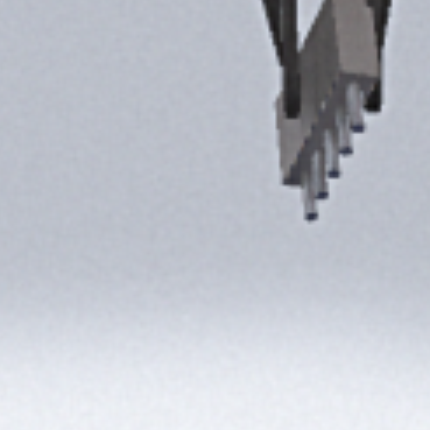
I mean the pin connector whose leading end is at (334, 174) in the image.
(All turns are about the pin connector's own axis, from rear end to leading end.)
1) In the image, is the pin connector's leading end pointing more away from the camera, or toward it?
toward

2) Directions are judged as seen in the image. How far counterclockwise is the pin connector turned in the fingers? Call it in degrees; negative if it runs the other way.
-18

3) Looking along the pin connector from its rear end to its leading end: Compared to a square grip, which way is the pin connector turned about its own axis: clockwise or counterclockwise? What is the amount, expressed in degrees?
counterclockwise, 18°

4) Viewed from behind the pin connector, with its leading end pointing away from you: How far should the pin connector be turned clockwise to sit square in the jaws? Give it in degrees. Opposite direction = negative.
18
